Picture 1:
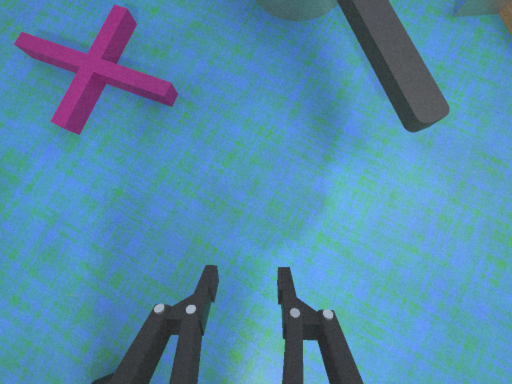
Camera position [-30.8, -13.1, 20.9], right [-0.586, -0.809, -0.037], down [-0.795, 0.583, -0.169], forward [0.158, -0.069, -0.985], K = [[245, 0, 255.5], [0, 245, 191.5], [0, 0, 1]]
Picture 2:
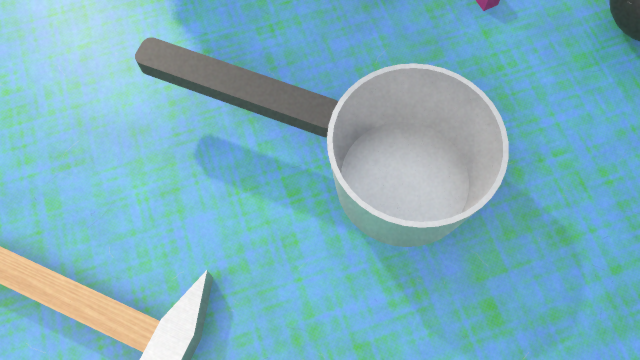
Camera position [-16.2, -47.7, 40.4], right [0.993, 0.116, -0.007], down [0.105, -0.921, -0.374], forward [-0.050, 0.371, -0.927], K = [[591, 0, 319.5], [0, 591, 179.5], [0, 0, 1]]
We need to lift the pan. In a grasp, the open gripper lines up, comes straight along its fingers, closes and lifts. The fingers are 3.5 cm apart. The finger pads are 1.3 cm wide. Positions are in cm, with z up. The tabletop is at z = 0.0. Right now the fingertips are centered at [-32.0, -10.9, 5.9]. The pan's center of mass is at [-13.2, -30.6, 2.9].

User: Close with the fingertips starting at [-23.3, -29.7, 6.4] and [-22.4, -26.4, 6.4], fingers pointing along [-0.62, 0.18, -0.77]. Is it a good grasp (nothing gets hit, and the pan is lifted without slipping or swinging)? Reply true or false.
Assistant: false

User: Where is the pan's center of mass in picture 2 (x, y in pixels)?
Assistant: [394, 160]
